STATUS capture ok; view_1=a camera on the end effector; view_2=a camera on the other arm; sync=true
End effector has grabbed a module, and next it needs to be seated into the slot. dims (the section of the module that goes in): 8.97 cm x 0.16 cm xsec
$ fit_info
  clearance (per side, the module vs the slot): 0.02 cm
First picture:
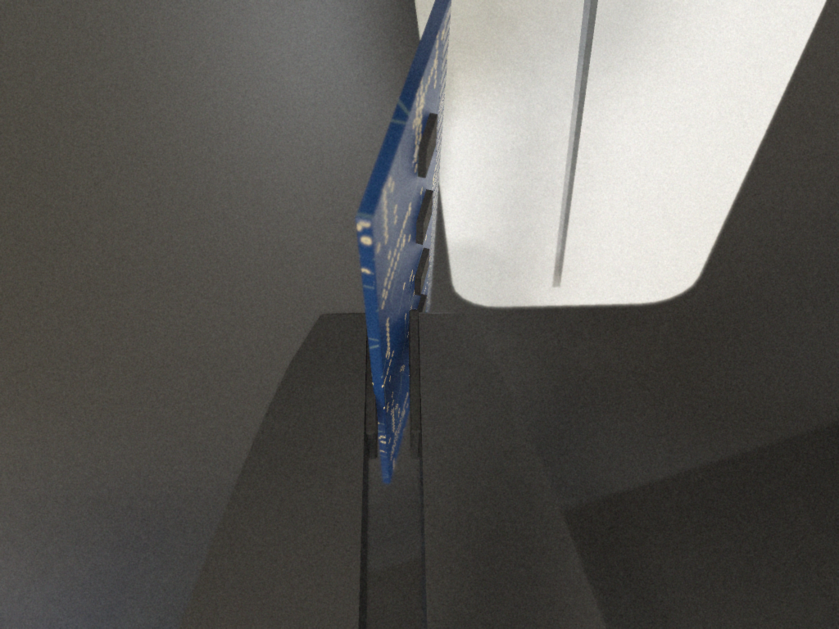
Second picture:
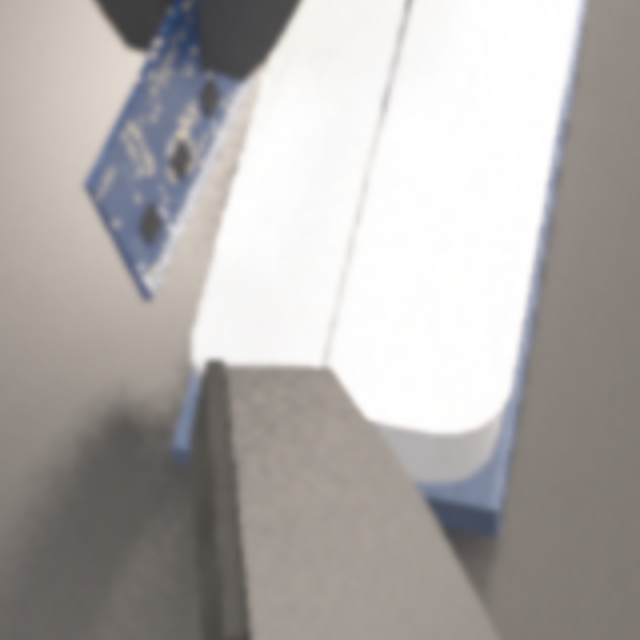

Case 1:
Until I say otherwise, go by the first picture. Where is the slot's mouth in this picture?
[572, 153]
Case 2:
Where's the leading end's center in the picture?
[431, 226]
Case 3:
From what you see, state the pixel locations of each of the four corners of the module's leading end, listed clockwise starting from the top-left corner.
[438, 6], [451, 9], [427, 338], [421, 337]
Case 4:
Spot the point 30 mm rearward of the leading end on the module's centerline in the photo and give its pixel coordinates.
[386, 379]
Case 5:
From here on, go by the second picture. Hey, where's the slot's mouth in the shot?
[371, 162]
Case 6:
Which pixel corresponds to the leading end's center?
[237, 105]
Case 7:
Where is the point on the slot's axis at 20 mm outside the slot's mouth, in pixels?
[374, 98]
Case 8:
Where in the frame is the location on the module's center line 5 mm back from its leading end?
[231, 88]
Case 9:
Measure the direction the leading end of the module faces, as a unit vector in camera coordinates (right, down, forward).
[0.32, 0.51, 0.80]
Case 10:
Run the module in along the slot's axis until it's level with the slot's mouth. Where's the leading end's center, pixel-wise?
[241, 149]
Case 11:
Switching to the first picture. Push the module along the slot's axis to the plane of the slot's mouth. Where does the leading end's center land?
[433, 165]
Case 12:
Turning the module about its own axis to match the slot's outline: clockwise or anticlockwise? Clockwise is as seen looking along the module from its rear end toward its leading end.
Anticlockwise
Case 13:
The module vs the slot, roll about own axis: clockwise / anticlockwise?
Clockwise
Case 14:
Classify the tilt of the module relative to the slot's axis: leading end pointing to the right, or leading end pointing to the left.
Right
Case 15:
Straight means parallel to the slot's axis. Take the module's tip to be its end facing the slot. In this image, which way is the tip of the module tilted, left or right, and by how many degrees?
Right, 11.4 degrees
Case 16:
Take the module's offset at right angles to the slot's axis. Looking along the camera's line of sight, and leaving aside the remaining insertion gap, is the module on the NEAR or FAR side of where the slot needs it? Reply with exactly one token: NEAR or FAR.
FAR
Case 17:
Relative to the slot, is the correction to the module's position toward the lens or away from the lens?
Toward the lens
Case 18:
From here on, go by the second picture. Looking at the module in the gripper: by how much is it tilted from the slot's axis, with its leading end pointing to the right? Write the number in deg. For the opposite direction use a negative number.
+10.9
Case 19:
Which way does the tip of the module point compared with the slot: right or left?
Right
